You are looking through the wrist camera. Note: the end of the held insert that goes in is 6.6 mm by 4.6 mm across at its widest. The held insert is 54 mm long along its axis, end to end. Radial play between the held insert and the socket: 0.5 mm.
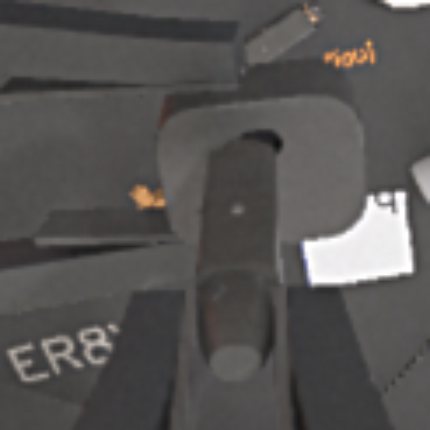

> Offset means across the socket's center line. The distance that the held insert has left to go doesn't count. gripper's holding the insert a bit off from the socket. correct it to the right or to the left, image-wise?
to the right
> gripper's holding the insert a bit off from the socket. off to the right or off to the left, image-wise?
to the left
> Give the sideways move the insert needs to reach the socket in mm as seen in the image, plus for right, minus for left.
+2.8 mm
